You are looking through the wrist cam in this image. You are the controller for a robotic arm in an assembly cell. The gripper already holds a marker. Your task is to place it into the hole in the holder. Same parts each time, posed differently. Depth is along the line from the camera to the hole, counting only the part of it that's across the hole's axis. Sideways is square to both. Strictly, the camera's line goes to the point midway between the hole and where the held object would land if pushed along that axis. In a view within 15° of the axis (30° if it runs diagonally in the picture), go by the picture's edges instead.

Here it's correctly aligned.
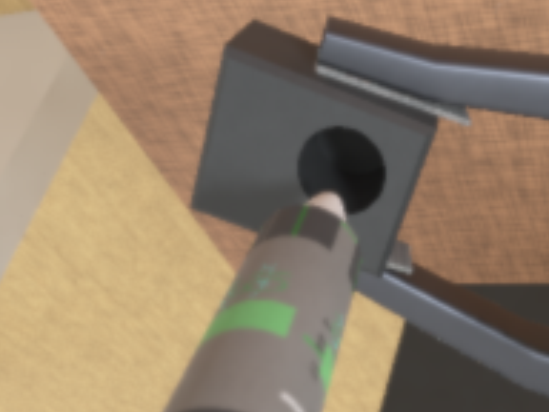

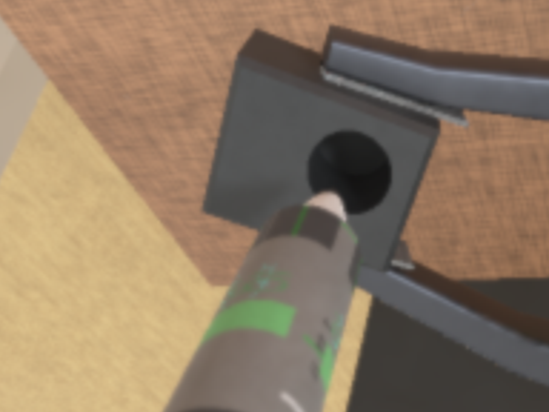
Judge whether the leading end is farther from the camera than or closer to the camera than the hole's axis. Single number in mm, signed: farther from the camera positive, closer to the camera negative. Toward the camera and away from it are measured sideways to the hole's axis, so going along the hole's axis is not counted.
-2.5

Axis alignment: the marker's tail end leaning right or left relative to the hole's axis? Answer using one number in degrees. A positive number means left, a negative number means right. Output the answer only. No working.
4
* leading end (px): [333, 192]
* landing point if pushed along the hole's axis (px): [340, 159]

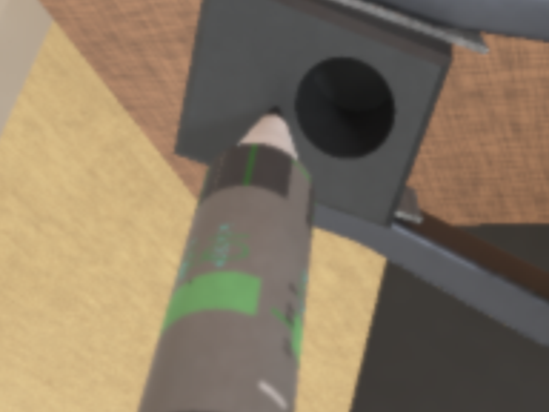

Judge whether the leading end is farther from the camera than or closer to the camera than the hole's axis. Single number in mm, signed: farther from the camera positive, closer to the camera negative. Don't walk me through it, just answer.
5.0

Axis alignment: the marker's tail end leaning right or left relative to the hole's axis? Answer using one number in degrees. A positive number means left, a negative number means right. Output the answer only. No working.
-5
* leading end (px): [276, 110]
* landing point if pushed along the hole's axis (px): [276, 110]
